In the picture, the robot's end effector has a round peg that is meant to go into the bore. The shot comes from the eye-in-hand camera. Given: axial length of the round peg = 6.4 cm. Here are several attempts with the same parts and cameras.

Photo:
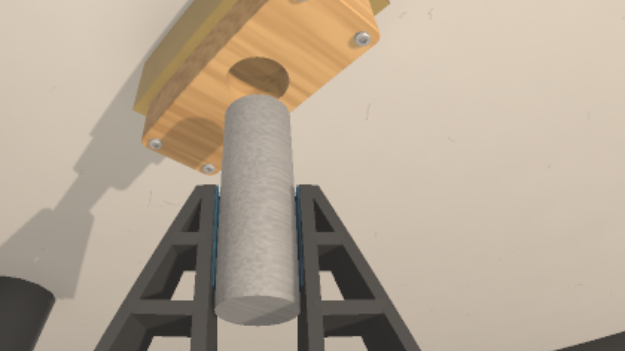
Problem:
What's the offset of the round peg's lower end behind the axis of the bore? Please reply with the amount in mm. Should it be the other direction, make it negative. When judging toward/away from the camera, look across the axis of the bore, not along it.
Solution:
0.0
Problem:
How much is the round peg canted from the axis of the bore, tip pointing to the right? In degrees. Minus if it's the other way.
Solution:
0
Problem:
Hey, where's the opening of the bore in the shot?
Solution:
[257, 81]
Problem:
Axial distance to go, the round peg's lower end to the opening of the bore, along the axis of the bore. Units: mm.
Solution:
17.6 mm

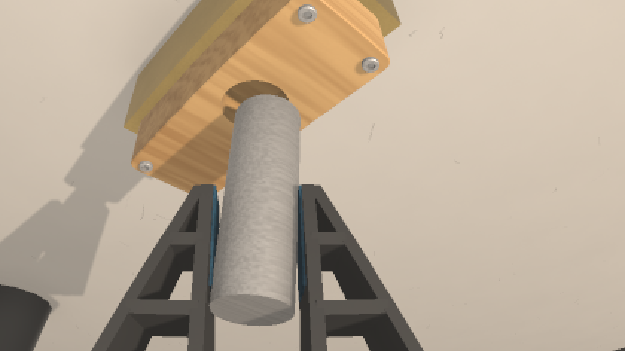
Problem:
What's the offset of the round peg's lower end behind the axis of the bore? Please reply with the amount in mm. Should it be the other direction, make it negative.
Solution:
2.3
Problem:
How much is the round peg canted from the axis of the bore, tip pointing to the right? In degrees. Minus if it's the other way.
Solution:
3
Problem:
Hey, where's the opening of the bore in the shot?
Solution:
[255, 106]
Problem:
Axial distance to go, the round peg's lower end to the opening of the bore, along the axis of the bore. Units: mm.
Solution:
3.0 mm

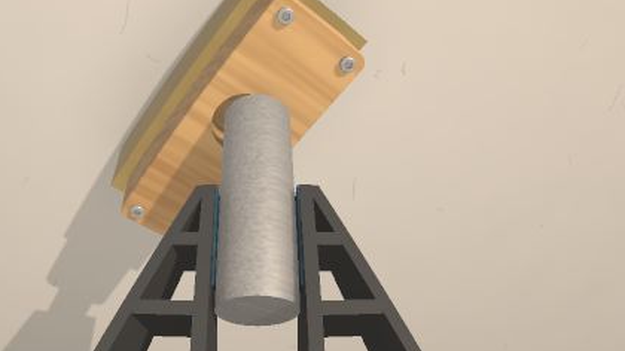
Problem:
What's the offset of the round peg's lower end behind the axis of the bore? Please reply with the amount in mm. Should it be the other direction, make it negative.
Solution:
-3.1
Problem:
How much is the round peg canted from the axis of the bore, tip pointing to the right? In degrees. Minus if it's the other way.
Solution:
9
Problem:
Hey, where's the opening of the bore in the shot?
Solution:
[244, 124]
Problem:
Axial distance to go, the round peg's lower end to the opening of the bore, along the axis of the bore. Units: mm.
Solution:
3.8 mm

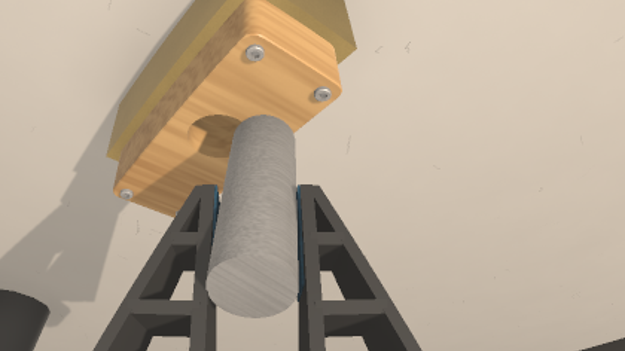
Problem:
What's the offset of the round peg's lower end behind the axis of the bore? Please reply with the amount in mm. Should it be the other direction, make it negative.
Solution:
-1.9
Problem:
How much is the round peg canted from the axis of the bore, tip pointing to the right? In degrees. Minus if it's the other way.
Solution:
4
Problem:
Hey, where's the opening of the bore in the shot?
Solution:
[219, 137]
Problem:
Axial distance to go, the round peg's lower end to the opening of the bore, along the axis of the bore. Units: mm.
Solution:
3.4 mm

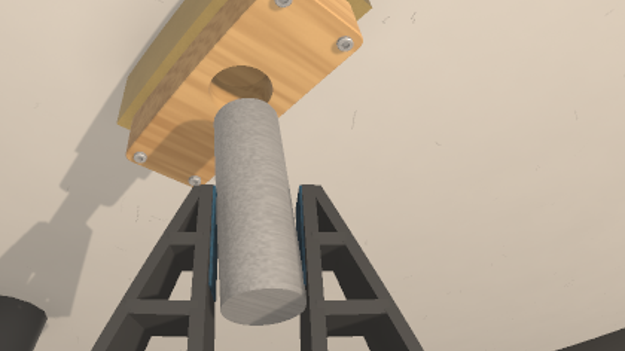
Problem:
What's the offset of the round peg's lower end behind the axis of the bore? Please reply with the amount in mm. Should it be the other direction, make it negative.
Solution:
1.3
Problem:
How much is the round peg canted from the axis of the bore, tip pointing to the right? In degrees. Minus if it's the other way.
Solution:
-2
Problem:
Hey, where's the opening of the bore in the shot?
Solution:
[240, 90]
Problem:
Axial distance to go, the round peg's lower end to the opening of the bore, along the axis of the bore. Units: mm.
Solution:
14.4 mm
